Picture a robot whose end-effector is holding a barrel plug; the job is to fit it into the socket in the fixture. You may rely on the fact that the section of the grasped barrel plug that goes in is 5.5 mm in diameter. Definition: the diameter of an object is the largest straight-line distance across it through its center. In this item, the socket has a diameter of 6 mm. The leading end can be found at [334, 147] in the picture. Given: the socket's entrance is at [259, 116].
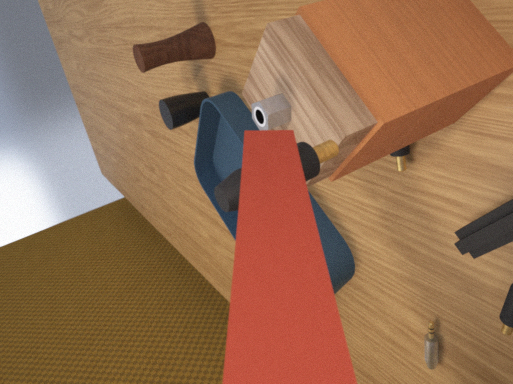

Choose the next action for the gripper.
Tilt the barrel plug's rear end 2° away from the viewer, pivoting on its leading end. Shift the barrel plug 19.1 mm toward the top of the picture and 40.2 mm away from the viewer. Then guide it straight in.

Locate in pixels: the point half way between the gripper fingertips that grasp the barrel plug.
[267, 165]

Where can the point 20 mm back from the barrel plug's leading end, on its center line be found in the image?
[283, 170]

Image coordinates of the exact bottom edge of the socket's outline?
[262, 123]

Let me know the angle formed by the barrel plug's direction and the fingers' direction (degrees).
55

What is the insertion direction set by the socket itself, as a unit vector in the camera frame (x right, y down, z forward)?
[0.83, -0.37, 0.41]

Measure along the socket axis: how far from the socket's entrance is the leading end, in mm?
1.4 mm

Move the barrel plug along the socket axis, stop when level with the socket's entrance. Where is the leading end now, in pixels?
[337, 145]

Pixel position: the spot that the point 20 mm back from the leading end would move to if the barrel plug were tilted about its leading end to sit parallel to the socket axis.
[282, 170]
